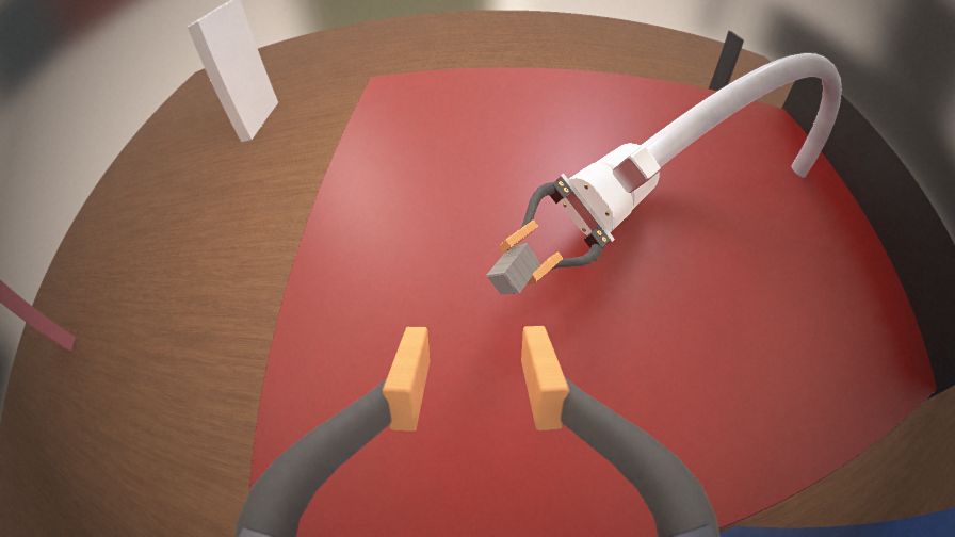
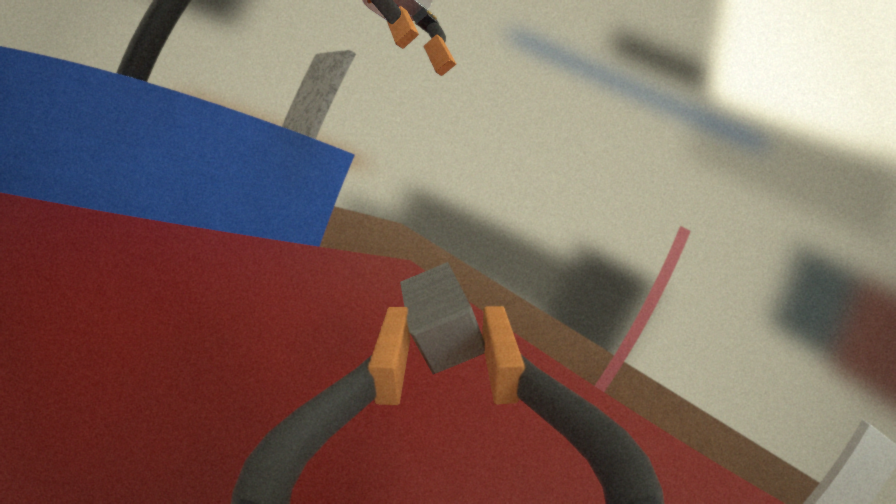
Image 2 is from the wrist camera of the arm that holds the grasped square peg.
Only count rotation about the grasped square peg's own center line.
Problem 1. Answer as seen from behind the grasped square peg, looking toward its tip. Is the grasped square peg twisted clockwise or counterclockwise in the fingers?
Counterclockwise
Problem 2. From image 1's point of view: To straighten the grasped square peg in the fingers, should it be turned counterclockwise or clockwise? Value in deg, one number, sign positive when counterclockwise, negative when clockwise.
+19.4
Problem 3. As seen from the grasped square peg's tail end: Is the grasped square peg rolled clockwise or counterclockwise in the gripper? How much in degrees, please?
19.4° counterclockwise
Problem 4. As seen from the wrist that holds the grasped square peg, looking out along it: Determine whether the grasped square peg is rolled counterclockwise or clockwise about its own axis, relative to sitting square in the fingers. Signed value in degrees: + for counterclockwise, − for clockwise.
+19.4
